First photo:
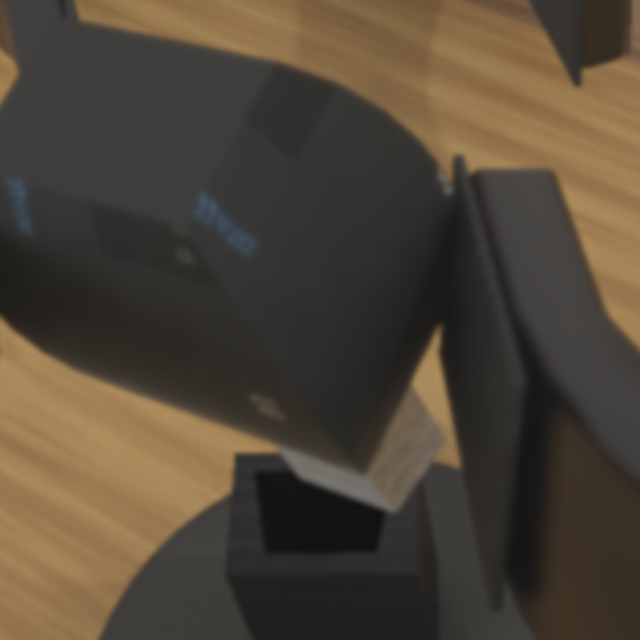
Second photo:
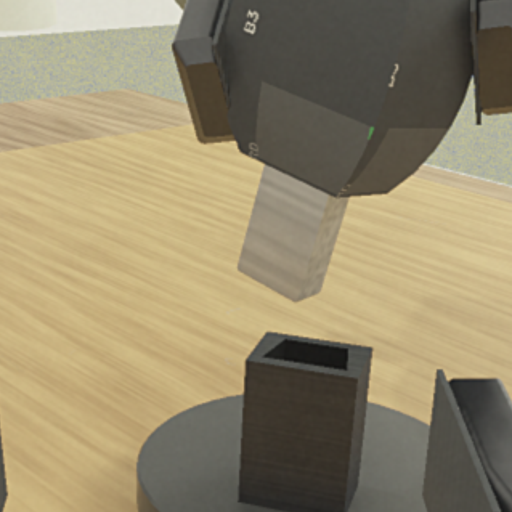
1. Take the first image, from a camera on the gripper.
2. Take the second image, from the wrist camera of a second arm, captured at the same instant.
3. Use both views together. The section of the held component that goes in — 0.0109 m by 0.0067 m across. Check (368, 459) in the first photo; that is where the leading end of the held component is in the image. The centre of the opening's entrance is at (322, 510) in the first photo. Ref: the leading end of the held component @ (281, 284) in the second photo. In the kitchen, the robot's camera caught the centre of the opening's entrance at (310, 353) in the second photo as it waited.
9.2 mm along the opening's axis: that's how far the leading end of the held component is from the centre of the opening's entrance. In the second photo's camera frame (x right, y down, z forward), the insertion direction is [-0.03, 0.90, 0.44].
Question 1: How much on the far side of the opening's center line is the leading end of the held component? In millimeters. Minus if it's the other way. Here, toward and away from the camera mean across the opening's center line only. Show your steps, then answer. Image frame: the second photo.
The second photo: tip at (281, 284), opening at (310, 353)
The first photo: tip at (368, 459), opening at (322, 510)
Let g be the gap along the axis, d the offset away from the second photo's camera, and s the offset to the right in the second photo
s ≈ -4.6 mm
In the second photo it looks 8.9 mm out along the axis: 0.92 g + 0.4 d + 0.01 s = 8.9
In the first photo it looks 2.7 mm out along the axis: 0.46 g - 0.88 d + 0.07 s = 2.7
Solving: g = 9.1 mm, d = 1.3 mm
Answer: +1.3
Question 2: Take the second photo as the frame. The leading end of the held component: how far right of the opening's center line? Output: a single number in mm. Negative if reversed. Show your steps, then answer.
Tip at (281, 284), opening at (310, 353)
Gap along the axis ≈ 9.2 mm
Pushed straight in, it lands at (277, 347)
Its miss has a component of 33.5 px left
Scale that way ≈ 7.33 px/mm
Offset = 33.5 / 7.33 = 4.6 mm
Answer: -4.6
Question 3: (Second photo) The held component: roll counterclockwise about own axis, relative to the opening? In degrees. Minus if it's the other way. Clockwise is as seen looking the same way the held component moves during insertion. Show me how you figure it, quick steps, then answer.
Across its tip, its midline runs from (254, 269) to (309, 299)
Matched to the opening, that would run from (246, 272) to (316, 296)
So it's rolled about 26° clockwise
Answer: -26
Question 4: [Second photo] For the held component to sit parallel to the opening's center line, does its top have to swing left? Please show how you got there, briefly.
Tip at (281, 284)
30 mm back along its center line: (346, 58)
If it were straight, that would be at (296, 50)
The difference has a component of 50.3 px right
At about 8.27 px/mm, that's 50.3 / 8.27 = 6.1 mm
Its top leans asin(6.1 / 30) = 12° that way, so its tip points left
Answer: yes
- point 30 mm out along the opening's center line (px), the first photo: (262, 308)
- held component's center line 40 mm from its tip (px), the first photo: (156, 170)
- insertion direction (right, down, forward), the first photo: [0.18, 0.60, 0.78]
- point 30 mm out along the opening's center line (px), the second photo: (328, 131)
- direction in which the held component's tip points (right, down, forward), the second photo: [-0.24, 0.87, 0.44]
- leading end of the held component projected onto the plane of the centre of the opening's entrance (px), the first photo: (380, 513)
